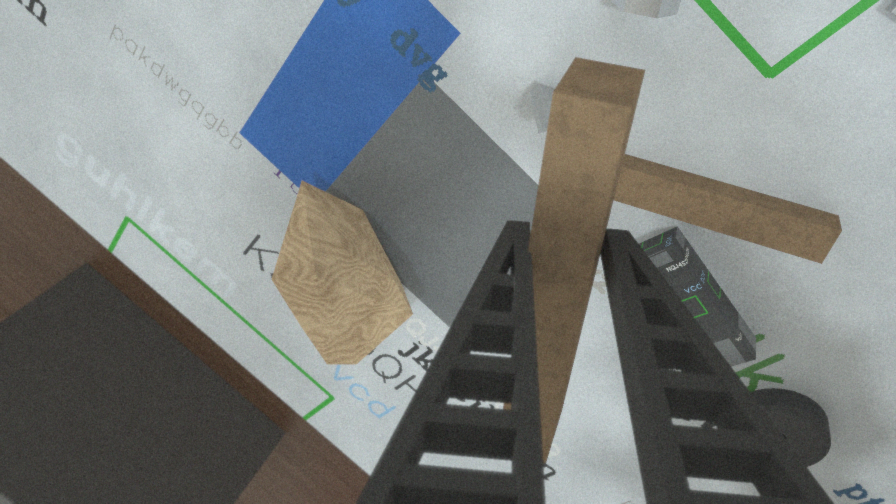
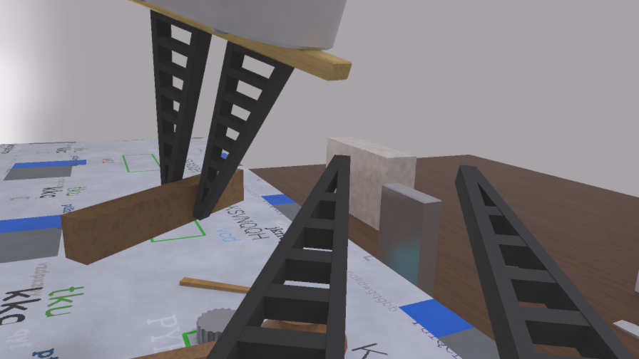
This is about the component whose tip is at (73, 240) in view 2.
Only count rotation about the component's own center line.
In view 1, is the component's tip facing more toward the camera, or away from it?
Away
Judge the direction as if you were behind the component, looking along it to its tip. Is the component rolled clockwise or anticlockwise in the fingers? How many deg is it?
Clockwise, 17°
